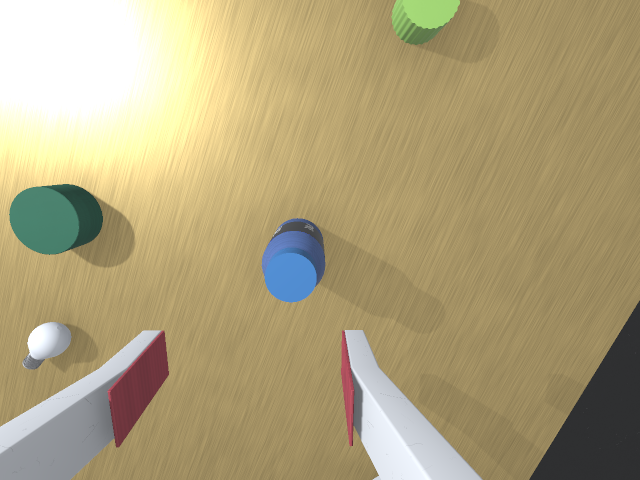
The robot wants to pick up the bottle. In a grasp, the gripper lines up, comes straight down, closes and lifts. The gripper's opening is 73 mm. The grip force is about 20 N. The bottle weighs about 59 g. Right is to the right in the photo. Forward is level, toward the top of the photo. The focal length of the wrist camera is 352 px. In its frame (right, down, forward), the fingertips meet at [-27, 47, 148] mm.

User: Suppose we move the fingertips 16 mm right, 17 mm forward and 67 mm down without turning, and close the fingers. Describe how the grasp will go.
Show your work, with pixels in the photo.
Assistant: Open fingertips: [237, 266] and [360, 266]
Their height above the table: 61 mm
Way in: clear.
The fingers overlap it by 20 mm from their tips.
Width at the pads: 33 mm
Once gripped, the pads press on it about 25° from head-on.
Weight: about 59 g
Center of mass: [295, 255], 0 mm horizontally from the middle of where it's gripped
The pads can hold that.
Answer: It's held firmly, and lifts cleanly.
